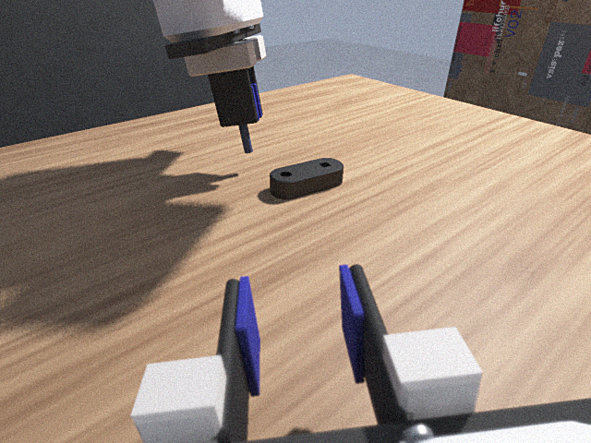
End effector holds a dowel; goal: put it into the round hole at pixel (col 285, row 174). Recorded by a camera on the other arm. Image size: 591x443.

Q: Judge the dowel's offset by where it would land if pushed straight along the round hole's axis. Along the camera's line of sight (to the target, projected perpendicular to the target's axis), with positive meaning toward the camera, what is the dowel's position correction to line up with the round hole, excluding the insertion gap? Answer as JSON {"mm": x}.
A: {"mm": 29.9}
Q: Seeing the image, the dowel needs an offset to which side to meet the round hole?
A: The right
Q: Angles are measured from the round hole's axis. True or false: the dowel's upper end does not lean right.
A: true
